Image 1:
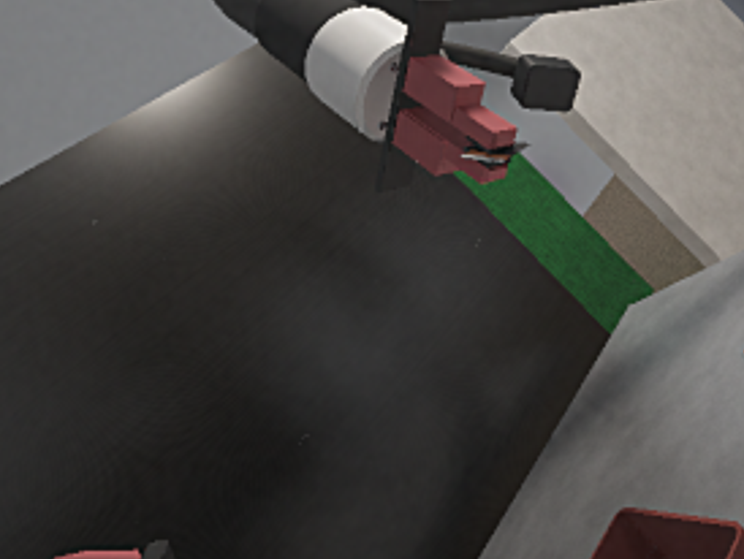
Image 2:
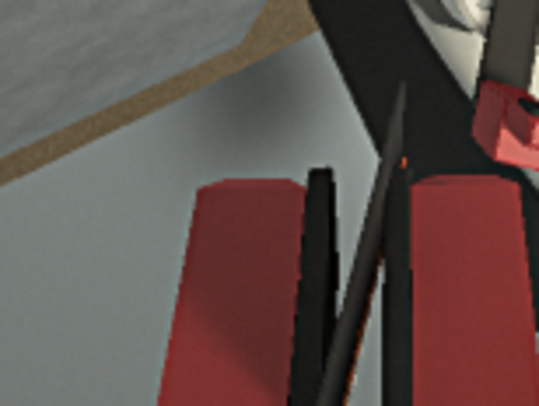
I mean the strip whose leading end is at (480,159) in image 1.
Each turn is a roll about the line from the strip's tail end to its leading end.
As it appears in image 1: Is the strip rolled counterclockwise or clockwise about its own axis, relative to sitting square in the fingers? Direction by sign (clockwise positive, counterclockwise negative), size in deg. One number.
-16

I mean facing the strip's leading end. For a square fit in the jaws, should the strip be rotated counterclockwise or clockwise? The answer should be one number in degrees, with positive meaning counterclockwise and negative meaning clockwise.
-16
